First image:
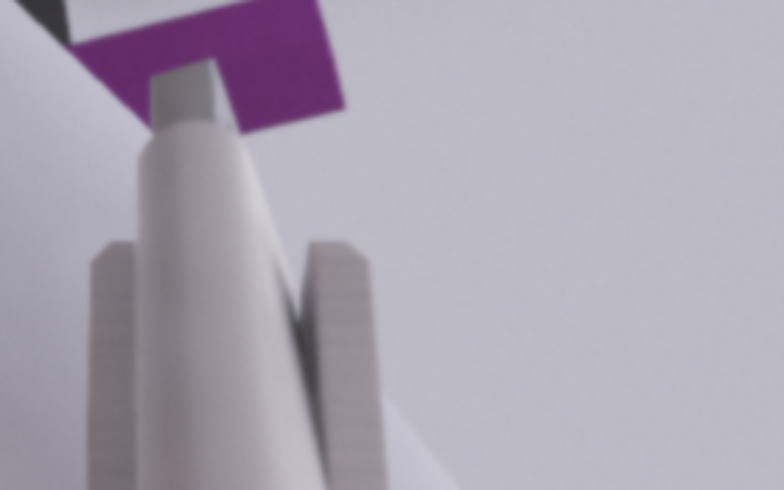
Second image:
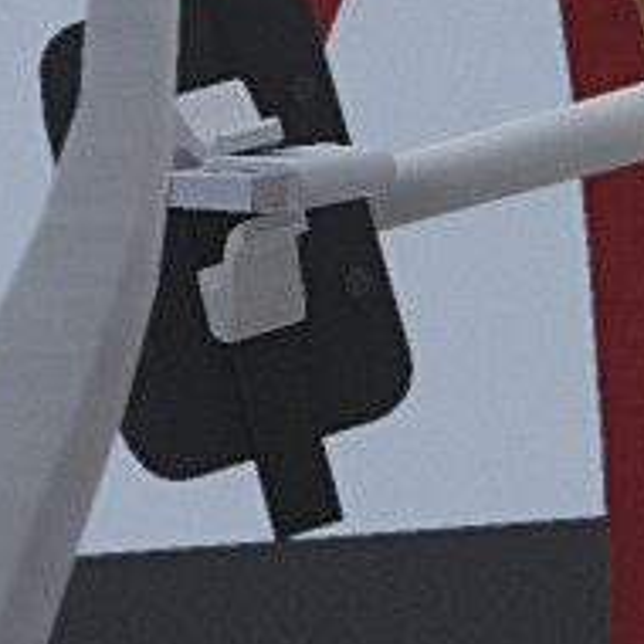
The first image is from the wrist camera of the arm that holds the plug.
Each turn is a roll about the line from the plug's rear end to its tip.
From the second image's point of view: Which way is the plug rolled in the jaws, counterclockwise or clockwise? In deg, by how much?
clockwise, 19°
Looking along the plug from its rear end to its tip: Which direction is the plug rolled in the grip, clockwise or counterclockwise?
counterclockwise
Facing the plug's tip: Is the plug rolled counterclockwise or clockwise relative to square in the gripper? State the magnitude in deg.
clockwise, 19°
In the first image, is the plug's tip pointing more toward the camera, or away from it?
away
